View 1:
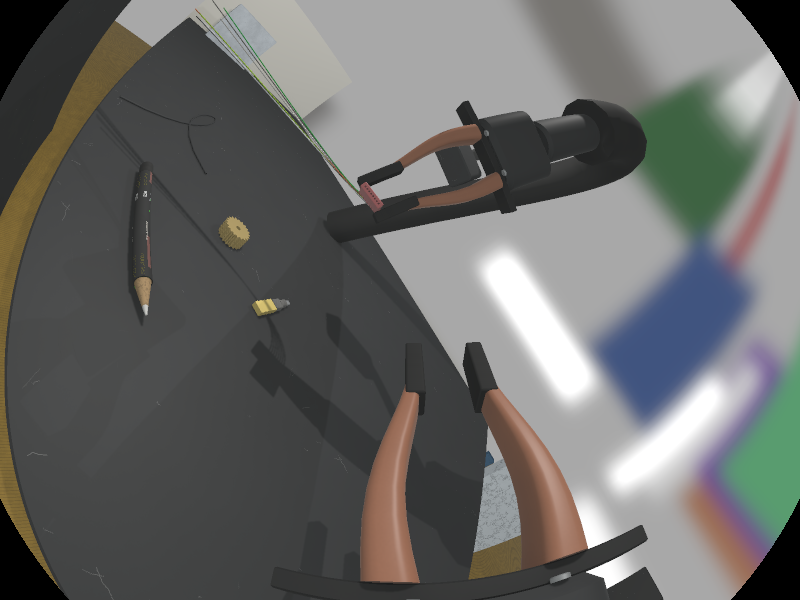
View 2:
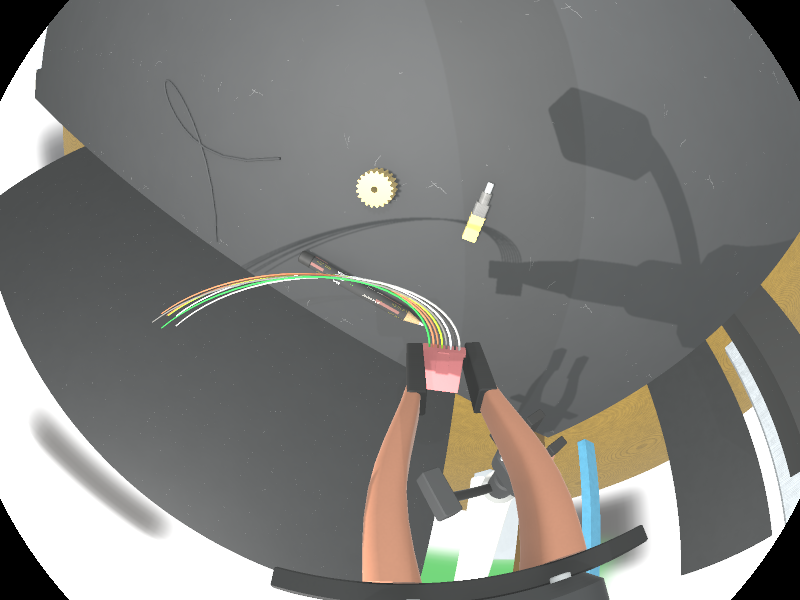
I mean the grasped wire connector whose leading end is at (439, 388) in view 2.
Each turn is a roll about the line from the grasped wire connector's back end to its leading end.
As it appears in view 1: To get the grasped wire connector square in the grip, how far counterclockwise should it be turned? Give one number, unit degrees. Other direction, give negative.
-13
